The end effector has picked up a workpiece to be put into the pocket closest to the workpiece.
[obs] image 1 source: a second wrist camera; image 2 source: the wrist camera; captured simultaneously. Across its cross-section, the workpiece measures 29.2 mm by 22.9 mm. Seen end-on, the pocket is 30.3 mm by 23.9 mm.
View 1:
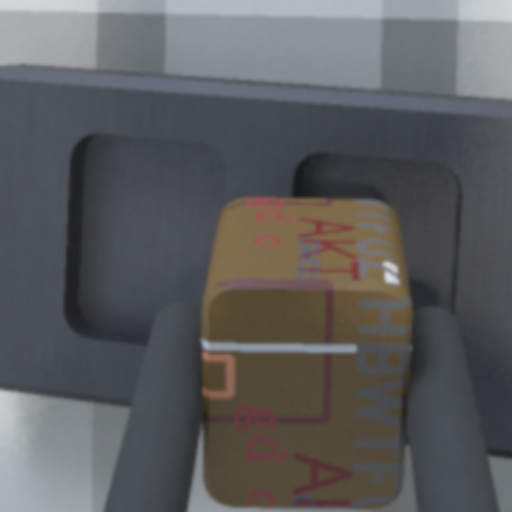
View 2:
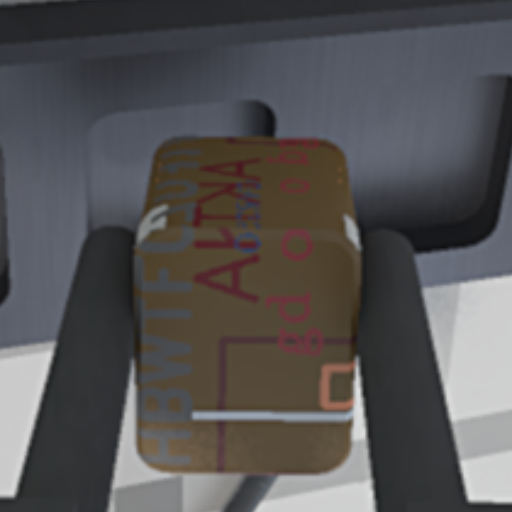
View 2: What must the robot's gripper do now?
Swing the workpiece's back end 10 degrees right and 17 degrees away from the camera, pivoting on its leading end. Move the workpiece 6 mm left and 1 mm away from the camera. Then slide it straight in.
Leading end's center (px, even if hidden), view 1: (307, 300)
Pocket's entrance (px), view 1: (371, 265)
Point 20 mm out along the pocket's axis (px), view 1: (340, 298)
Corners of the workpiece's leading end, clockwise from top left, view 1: (225, 200), (394, 203), (385, 394), (225, 392)
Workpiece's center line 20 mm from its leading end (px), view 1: (305, 384)
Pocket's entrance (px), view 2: (180, 201)
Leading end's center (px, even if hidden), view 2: (248, 246)
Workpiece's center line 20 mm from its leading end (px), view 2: (246, 340)
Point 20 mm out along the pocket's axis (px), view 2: (212, 315)
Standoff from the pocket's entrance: 12 mm
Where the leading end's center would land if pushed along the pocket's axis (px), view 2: (226, 179)
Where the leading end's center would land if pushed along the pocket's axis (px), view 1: (329, 280)

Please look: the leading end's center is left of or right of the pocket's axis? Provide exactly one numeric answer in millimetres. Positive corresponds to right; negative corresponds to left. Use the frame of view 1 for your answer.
-6

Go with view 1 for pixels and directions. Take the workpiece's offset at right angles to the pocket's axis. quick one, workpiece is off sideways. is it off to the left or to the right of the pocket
to the left
